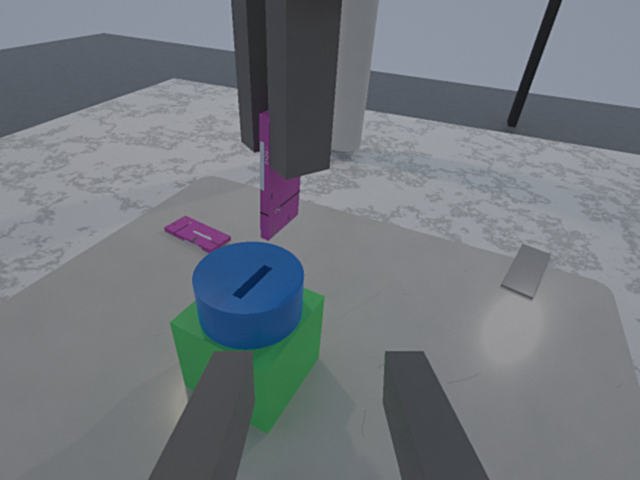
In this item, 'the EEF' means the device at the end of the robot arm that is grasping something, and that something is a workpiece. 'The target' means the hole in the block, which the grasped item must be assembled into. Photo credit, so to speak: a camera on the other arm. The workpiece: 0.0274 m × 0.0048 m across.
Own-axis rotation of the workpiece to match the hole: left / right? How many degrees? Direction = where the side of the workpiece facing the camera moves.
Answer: 1° right
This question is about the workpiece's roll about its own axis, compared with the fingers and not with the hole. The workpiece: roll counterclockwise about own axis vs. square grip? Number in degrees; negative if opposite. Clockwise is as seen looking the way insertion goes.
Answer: 28
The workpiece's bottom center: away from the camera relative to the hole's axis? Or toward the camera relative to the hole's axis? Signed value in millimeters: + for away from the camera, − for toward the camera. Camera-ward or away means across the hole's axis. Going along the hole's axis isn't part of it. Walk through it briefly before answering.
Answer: Bottom at [280, 225], hole at [253, 280]
Gap along the axis ≈ 27.0 mm
Pushed straight in, it lands at [279, 266]
Its miss has a component of 13.2 px away from the camera
Scale that way ≈ 1.21 px/mm
Offset = 13.2 / 1.21 = 10.9 mm
Final answer: 10.9
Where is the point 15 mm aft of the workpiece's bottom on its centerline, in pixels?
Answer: [280, 201]
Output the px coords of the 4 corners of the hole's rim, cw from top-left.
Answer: [231, 294], [264, 264], [272, 268], [241, 299]
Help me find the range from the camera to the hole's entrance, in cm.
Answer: 20.8 cm
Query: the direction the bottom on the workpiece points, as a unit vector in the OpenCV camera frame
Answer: [-0.09, 0.77, 0.64]
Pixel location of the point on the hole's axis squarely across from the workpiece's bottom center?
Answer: [251, 238]
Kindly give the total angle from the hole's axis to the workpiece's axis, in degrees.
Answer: 4
